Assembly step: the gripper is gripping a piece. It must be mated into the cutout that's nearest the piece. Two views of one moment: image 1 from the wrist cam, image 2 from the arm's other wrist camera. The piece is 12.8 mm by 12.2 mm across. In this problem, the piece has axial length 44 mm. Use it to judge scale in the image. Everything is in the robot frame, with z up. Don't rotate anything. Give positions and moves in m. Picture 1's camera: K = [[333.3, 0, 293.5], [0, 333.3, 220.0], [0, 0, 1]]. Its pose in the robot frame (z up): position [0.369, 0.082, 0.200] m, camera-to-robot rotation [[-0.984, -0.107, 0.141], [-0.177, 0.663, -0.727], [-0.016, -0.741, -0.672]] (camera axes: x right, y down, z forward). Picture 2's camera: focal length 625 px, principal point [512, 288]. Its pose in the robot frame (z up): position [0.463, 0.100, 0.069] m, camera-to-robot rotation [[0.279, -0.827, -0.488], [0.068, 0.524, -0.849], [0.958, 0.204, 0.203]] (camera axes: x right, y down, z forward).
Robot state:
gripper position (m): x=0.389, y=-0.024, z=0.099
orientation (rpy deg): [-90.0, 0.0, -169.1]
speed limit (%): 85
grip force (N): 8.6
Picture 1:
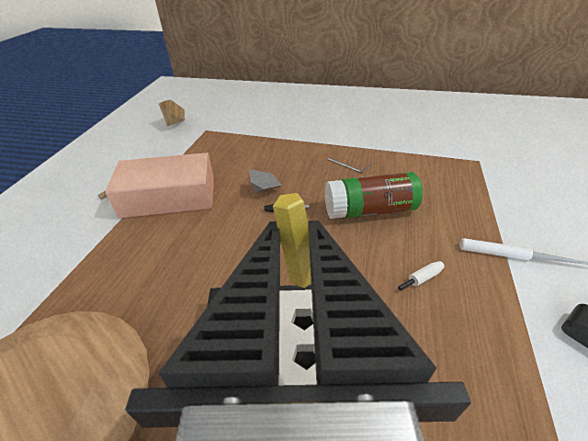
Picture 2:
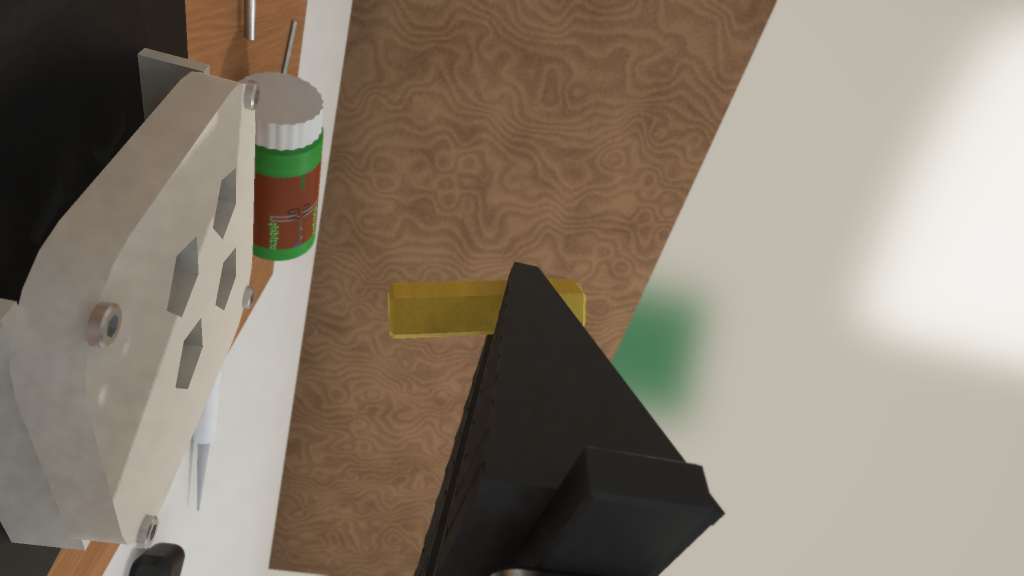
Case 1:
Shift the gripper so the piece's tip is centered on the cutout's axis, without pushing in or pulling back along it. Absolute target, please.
x=0.389, y=-0.024, z=0.099
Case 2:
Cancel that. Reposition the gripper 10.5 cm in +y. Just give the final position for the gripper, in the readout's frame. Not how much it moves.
x=0.389, y=0.081, z=0.099
